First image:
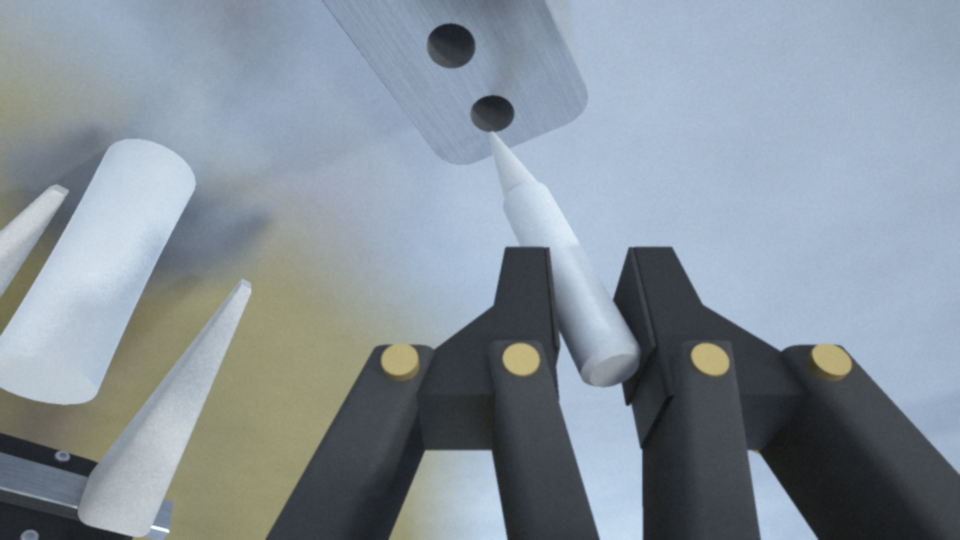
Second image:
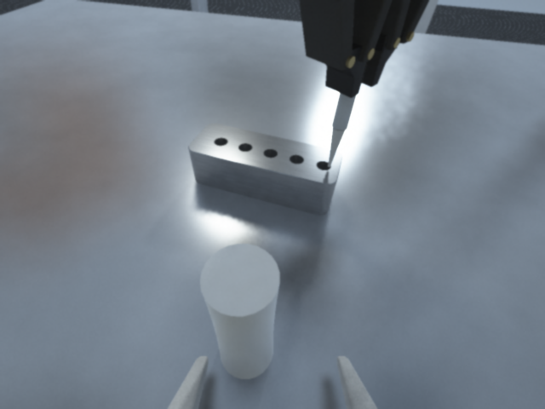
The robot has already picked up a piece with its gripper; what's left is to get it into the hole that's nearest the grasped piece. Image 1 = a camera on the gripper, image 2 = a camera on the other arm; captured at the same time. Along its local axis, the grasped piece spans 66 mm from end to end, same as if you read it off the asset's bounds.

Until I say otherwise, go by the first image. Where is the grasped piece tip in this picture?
(491, 134)
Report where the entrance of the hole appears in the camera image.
(492, 114)
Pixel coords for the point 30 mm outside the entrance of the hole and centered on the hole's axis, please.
(495, 211)
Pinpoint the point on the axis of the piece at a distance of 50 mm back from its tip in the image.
(572, 290)
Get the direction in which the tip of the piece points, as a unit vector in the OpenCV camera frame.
[-0.24, -0.66, 0.71]
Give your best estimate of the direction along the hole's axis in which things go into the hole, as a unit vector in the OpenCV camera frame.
[0.00, -0.76, 0.65]
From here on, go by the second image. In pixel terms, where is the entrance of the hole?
(323, 165)
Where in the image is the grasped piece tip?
(329, 166)
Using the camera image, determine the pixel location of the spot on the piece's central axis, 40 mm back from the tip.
(346, 101)
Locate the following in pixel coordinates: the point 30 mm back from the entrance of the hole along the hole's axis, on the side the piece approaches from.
(333, 124)
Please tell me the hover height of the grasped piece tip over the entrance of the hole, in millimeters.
1.9 mm
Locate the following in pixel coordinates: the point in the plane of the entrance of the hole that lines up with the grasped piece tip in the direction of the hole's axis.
(328, 168)
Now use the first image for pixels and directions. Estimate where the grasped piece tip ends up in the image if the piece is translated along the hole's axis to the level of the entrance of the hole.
(491, 129)
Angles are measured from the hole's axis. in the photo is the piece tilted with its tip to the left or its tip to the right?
left
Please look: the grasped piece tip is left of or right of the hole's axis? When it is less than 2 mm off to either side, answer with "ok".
ok
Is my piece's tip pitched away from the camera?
Yes.
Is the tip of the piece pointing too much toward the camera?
No
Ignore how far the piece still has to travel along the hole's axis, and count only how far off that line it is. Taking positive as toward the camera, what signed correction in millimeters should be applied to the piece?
+4.0 mm
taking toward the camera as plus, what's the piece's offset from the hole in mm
-4.0 mm
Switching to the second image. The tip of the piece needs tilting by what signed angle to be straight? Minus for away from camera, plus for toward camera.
-15°
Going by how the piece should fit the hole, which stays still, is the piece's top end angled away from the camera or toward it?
The top end is angled 15 degrees away from the camera.
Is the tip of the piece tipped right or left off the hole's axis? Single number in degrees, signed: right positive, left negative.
-1
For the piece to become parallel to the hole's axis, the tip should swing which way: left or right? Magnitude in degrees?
right, 1°
